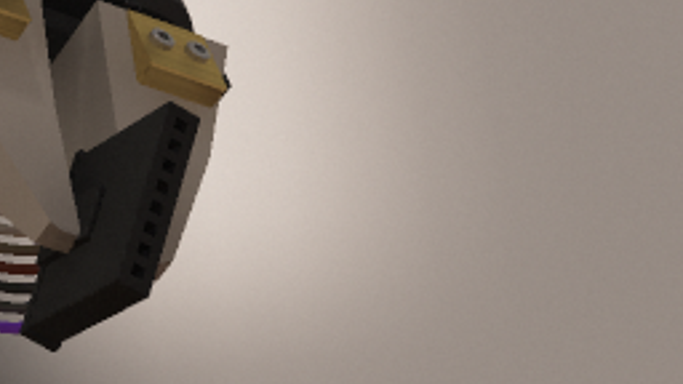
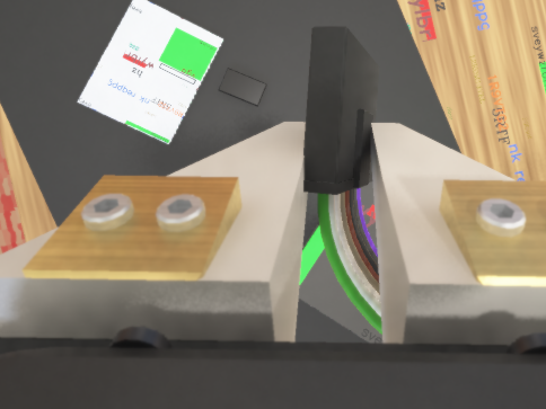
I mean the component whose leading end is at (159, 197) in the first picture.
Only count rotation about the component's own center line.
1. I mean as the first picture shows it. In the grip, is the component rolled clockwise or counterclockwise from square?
Clockwise
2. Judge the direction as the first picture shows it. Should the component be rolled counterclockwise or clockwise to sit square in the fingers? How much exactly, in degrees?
Counterclockwise, 14°
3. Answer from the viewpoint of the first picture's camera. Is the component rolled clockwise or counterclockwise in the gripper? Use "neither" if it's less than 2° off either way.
Clockwise
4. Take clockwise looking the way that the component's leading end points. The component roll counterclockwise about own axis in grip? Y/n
Yes
